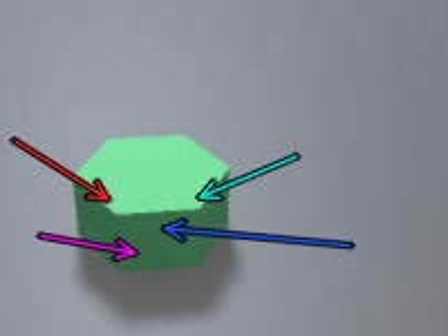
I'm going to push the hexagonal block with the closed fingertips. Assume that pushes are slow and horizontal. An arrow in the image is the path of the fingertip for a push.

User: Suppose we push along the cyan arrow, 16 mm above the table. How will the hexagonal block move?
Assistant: It slides, and turns clockwise by about 20° (seen from above).

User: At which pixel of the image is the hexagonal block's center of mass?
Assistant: [153, 201]
